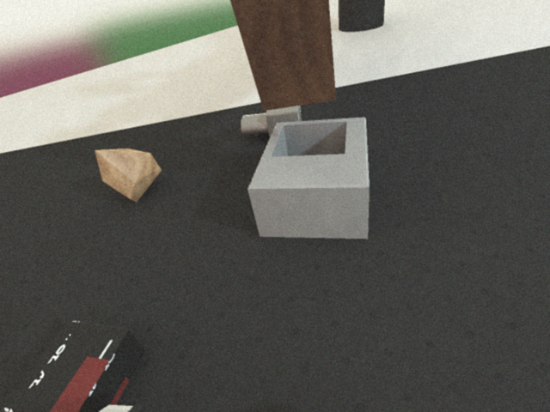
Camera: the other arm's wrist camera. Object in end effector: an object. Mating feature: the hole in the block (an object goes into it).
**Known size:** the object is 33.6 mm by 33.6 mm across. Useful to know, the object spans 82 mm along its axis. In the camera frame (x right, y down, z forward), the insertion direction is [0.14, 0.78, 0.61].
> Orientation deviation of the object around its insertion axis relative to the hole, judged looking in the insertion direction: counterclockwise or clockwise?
counterclockwise
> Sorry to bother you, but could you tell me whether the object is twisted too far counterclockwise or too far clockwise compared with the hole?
Counterclockwise
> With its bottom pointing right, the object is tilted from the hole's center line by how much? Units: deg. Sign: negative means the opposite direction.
3
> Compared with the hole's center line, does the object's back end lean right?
no
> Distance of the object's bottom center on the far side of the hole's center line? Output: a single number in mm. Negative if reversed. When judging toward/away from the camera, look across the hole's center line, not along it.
5
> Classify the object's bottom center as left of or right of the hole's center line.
left
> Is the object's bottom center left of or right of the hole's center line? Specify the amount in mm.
3 mm left
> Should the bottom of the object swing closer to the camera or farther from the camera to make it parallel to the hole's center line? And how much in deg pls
16° closer
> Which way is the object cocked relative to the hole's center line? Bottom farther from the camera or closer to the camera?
farther
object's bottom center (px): (299, 83)
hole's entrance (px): (311, 138)
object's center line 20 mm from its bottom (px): (292, 43)
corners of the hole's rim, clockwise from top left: (283, 125), (346, 121), (345, 154), (271, 156)
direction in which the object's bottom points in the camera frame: [0.20, 0.56, 0.80]
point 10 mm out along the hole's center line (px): (309, 120)
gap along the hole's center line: 27 mm
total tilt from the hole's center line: 17°
